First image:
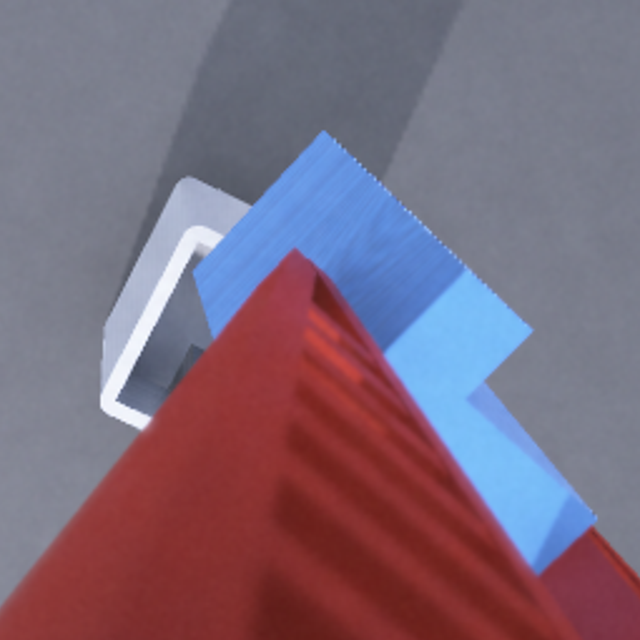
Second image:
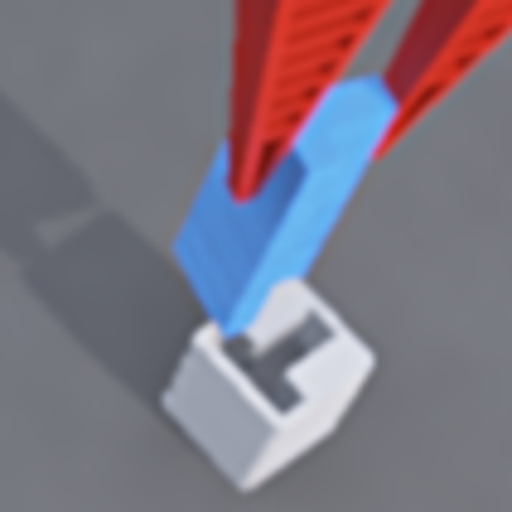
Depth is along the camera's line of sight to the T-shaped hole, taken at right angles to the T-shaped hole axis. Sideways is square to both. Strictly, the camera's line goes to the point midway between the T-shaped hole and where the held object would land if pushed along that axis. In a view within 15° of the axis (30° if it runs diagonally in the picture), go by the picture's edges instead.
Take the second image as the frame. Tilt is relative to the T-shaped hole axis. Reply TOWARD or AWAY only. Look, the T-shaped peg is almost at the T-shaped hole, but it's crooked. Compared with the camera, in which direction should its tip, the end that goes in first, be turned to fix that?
AWAY

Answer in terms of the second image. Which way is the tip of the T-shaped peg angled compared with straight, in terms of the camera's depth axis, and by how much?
Toward the camera, 2°

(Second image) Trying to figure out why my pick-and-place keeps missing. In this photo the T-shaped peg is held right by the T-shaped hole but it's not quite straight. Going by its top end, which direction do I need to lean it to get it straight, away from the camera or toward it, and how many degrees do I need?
Toward the camera, 2°

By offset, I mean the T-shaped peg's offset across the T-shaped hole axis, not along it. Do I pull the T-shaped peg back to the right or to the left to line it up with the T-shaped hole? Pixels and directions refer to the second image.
right

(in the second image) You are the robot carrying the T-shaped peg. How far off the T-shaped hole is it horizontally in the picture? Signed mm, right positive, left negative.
-13.4 mm

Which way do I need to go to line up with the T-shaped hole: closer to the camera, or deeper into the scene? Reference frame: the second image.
Closer to the camera.

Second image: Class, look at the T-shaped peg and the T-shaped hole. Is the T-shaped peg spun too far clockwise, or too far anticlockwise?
clockwise

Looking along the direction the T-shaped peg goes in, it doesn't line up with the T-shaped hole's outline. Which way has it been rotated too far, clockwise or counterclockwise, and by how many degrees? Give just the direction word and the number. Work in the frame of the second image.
clockwise 16

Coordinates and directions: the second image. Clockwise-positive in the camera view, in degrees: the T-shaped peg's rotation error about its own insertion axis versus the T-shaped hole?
16°
